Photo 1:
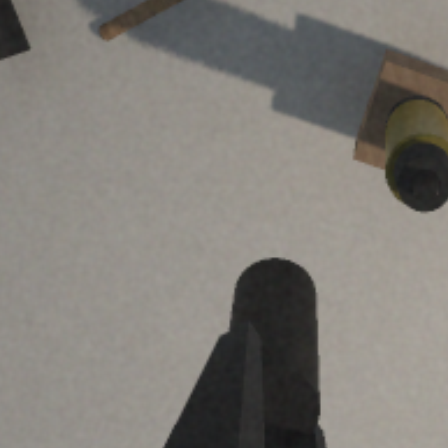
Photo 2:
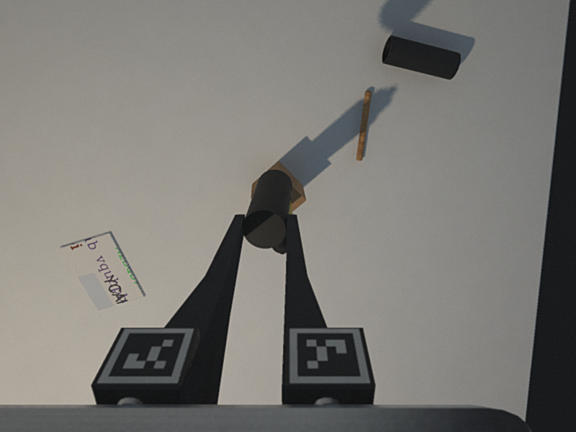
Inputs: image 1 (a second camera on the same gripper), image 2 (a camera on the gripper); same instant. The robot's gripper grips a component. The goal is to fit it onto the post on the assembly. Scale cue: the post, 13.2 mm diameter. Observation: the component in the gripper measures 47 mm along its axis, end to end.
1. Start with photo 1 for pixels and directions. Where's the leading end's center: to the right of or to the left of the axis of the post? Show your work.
Leading end at [275, 295], post at [426, 194]
Gap along the axis ≈ 1.1 mm
Pushed straight on, it lands at [275, 293]
Its miss has a component of 137.7 px left
Scale that way ≈ 4.75 px/mm
Offset = 137.7 / 4.75 = 29.0 mm
Answer: Left
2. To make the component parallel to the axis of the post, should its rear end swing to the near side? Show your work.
If it were straight, the component would be seen about 21° from end-on
It's seen about 25° from end-on
Its rear end leans 25 - 21 = 4° to the far side, so its leading end points to the near side
Answer: Yes
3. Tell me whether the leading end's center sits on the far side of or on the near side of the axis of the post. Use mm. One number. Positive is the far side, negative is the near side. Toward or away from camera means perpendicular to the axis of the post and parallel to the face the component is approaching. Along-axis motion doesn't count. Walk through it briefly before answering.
Photo 1: leading end at [275, 295], post at [426, 194]
Photo 2: leading end at [275, 185], post at [282, 251]
Let g be the gap along the axis, d the offset away from photo 1's camera, and s the offset to the right in photo 1
s ≈ -29.0 mm
In photo 1 it looks 16.1 mm out along the axis: 0.24 g + 0.93 d + 0.27 s = 16.1
In photo 2 it looks -33.0 mm out along the axis: 0.49 g - 0.55 d + 0.67 s = -33.0
Solving: g = 0.9 mm, d = 25.5 mm
Answer: 25.5
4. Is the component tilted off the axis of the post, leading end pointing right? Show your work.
Leading end at [275, 295]
30 mm back along its center line: [271, 362]
If it were straight, that would be at [259, 349]
The difference has a component of 13.6 px right
At about 5.32 px/mm, that's 13.6 / 5.32 = 2.6 mm
Its rear end leans asin(2.6 / 30) = 5° that way, so its leading end points left
Answer: No
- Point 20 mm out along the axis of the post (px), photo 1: [430, 220]
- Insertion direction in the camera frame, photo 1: [0.05, -0.41, 0.91]
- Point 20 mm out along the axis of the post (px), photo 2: [283, 270]
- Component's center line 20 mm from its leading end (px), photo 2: [270, 202]
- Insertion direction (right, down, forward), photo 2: [-0.06, -0.42, 0.90]
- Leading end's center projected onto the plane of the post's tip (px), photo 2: [274, 185]
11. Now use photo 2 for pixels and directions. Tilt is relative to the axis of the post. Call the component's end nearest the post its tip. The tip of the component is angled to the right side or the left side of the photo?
It is angled to the right side.
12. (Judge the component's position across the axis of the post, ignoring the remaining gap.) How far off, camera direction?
38.5 mm too close to the camera.
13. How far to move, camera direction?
38.5 mm away from the camera.
